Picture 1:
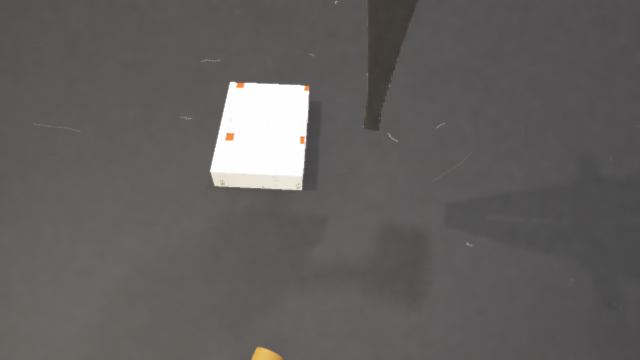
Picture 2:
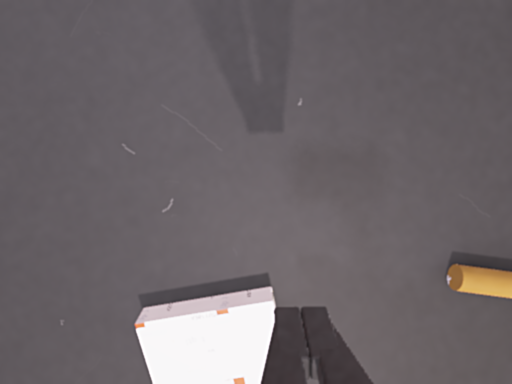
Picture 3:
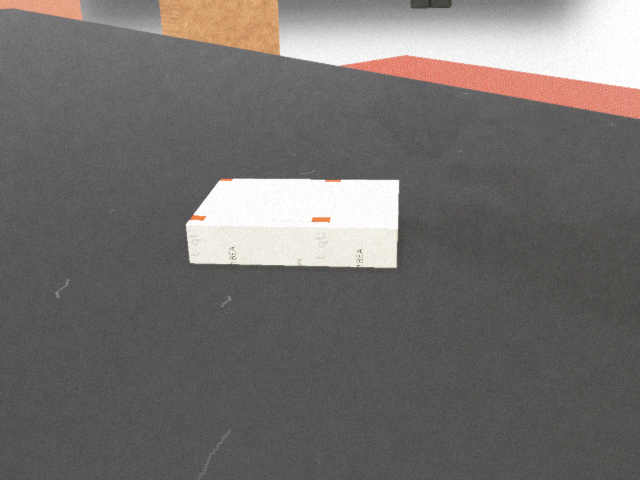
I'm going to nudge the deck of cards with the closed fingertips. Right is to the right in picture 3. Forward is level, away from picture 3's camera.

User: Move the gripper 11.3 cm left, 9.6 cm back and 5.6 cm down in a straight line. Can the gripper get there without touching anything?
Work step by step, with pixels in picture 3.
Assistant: Path of the gripper's tip: (431, 7) to (175, 184)
Height above the table: 9.3 cm to 3.7 cm
Nothing is in the way.
Answer: Yes.
